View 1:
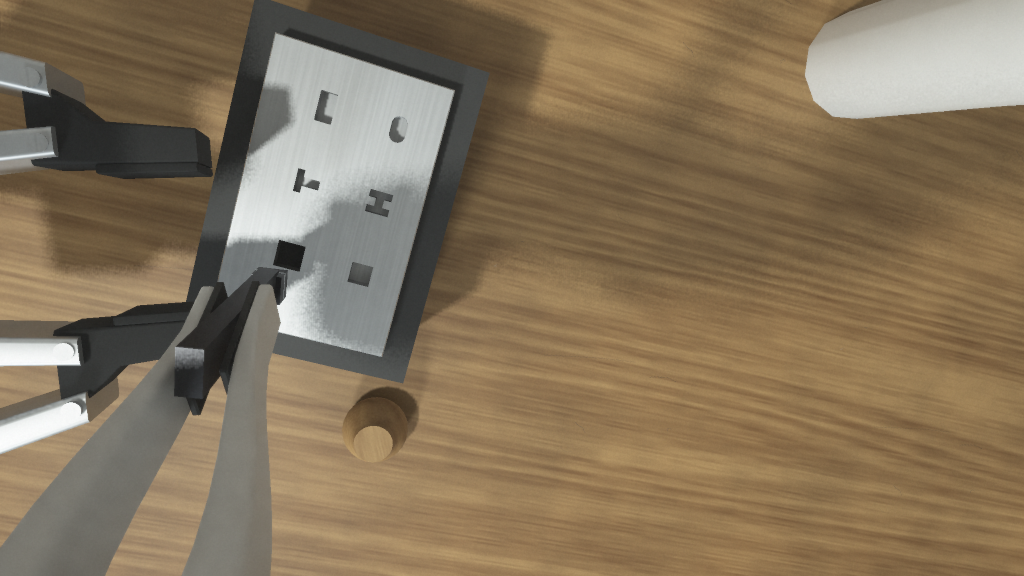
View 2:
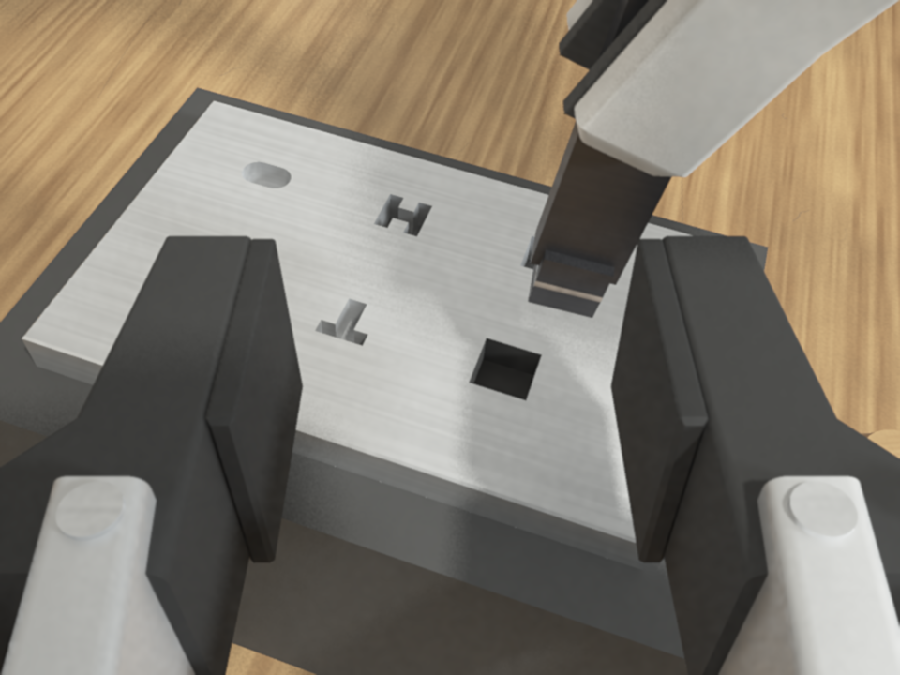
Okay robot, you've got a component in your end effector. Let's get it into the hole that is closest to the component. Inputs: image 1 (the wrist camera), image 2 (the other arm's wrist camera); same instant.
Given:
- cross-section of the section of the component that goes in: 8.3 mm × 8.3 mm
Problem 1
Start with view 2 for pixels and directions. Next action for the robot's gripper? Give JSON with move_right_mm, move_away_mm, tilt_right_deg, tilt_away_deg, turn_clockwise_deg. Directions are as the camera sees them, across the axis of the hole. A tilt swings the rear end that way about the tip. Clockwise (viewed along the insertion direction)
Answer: {"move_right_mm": -5.0, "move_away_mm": 0.3, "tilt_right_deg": -6, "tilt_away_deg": 1, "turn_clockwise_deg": 8}

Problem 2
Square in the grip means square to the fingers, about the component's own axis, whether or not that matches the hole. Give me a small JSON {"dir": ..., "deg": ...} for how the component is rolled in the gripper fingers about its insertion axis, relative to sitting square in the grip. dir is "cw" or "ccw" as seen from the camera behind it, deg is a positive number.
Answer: {"dir": "cw", "deg": 9.3}

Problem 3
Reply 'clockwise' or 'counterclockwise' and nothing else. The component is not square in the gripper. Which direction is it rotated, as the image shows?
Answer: clockwise

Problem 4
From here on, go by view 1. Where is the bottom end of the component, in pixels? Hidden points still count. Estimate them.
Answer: (272, 281)

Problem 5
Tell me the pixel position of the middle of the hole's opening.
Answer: (289, 255)

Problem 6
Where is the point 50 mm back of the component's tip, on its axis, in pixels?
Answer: (218, 341)

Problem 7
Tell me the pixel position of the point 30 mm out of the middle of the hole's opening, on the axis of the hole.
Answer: (269, 270)

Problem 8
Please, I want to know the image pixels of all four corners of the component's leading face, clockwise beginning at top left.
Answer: (259, 267), (287, 270), (285, 295), (258, 292)

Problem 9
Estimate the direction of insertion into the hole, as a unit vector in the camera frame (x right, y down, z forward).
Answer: [-0.14, -0.18, 0.97]

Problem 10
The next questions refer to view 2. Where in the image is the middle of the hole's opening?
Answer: (505, 368)

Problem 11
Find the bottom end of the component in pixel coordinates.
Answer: (563, 285)

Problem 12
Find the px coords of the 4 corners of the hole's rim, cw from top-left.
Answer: (486, 337), (541, 354), (526, 400), (468, 382)

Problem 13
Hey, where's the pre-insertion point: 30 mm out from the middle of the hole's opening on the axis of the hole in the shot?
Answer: (534, 224)

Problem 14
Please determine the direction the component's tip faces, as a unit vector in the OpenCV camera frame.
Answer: [-0.16, 0.56, 0.81]

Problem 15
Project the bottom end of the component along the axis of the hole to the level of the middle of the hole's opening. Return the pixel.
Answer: (539, 377)

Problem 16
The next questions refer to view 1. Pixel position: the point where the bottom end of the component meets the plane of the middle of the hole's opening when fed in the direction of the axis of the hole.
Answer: (286, 270)

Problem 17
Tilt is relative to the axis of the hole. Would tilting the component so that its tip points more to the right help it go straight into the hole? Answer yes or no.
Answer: no

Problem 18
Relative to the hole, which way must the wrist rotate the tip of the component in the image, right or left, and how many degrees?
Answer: Left, 2.2 degrees
